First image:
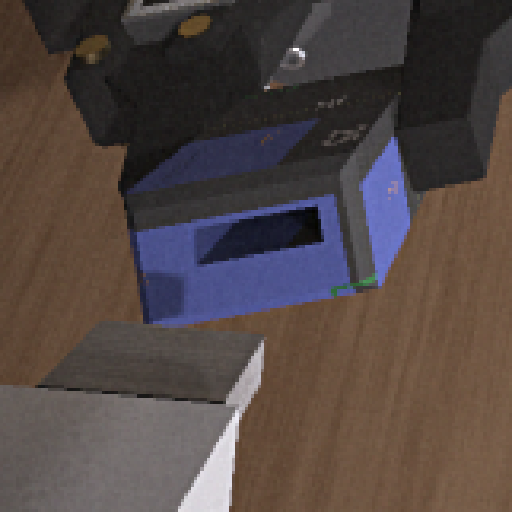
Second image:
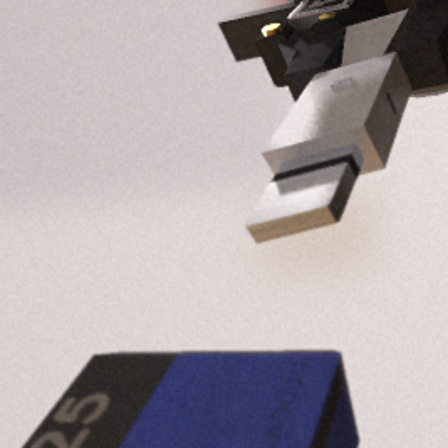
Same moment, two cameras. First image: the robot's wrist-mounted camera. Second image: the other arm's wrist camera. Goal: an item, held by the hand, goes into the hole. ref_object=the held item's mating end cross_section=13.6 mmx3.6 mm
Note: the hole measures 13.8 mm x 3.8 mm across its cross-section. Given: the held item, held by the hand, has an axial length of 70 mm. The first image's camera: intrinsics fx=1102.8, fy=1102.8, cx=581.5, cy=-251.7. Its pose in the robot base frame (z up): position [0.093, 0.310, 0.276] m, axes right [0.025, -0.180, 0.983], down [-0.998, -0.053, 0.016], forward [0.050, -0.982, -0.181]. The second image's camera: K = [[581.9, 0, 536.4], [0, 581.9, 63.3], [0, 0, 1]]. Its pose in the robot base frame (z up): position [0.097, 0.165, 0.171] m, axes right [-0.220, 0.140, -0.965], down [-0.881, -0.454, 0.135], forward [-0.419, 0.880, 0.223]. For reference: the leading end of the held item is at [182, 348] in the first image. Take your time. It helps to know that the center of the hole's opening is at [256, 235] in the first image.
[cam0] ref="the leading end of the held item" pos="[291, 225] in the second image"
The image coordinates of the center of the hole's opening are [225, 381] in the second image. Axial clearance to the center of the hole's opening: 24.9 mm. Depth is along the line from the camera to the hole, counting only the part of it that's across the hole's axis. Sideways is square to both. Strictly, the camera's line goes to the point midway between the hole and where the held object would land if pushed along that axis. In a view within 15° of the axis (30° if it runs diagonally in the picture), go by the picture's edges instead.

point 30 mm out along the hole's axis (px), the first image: [129, 388]
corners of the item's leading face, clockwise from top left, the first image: [106, 320], [263, 334], [258, 377], [101, 363]
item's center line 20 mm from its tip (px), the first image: [66, 500]
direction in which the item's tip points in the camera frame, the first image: [0.00, 0.06, 1.00]
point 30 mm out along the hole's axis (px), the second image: [317, 203]
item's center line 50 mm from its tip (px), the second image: [368, 73]
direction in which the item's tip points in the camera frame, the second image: [0.03, 0.43, -0.90]
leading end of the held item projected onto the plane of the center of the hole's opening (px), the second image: [205, 380]
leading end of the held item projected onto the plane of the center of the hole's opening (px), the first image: [276, 230]
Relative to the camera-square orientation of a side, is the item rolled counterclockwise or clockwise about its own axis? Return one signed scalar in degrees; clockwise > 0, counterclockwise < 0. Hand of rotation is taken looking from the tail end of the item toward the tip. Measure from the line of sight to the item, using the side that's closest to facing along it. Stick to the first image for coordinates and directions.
-33
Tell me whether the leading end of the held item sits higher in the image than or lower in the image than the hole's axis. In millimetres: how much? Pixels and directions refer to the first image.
higher, 1 mm
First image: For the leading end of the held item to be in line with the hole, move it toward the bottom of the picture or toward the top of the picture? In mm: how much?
down, 1 mm
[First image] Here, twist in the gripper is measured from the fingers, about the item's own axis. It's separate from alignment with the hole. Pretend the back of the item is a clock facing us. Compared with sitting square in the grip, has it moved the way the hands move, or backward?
It has moved the way the hands move, 5°.
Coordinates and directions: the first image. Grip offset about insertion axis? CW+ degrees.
+5°
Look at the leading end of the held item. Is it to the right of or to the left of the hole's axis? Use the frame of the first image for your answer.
right
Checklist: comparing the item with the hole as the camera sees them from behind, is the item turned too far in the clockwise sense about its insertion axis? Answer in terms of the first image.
Yes
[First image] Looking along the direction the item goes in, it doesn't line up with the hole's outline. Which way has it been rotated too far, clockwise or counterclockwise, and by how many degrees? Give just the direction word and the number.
clockwise 16
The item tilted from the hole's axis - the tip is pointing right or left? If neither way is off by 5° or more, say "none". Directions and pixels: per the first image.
none
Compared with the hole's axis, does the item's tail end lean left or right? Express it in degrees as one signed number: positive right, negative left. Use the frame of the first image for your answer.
1
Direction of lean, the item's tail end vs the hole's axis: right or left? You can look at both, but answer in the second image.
left
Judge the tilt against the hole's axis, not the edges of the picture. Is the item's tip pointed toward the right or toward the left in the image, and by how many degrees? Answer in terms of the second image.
Toward the right, 2°
